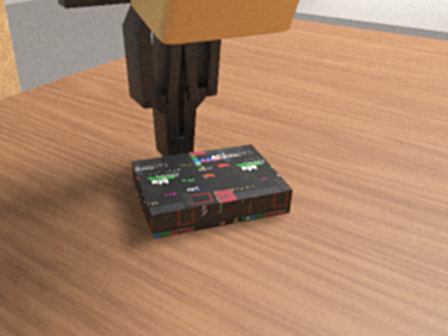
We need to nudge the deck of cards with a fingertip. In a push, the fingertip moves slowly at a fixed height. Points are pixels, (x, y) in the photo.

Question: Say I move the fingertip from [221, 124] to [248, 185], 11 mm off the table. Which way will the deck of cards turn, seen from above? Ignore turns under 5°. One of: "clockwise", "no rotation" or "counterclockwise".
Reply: clockwise
